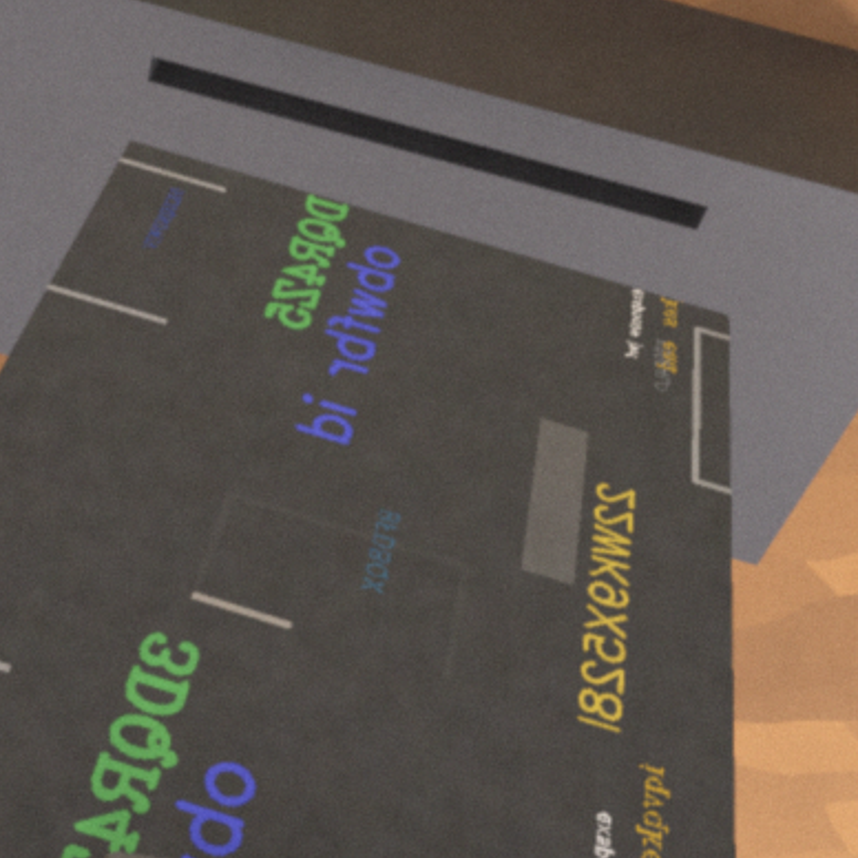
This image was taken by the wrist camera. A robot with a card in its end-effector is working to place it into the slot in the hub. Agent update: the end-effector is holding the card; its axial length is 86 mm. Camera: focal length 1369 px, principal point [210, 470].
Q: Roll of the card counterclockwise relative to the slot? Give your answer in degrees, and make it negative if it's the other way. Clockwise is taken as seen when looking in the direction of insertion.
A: 0

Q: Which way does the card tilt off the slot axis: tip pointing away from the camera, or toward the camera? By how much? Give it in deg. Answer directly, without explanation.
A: 5° toward

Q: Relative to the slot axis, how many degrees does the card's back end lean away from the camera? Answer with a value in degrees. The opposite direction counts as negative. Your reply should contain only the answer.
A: 5

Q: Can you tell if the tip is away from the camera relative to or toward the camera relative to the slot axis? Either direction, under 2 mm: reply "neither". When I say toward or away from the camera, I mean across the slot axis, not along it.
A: neither

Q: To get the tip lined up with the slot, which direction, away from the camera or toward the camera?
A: Away

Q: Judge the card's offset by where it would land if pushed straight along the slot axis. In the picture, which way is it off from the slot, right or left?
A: right

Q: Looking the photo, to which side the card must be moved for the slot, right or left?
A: Left

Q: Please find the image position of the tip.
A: [424, 229]

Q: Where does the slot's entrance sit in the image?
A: [424, 143]

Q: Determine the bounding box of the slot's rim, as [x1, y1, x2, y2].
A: [147, 56, 708, 230]

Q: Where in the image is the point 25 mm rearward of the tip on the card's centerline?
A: [376, 417]

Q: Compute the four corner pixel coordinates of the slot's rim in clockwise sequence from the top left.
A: [151, 56], [708, 206], [696, 230], [147, 81]

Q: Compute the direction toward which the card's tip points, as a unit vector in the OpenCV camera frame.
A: [0.25, -0.68, 0.69]

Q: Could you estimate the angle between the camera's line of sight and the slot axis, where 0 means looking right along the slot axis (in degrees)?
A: 27

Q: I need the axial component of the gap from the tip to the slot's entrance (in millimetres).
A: 17.9

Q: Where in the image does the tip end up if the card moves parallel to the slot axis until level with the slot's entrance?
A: [441, 136]
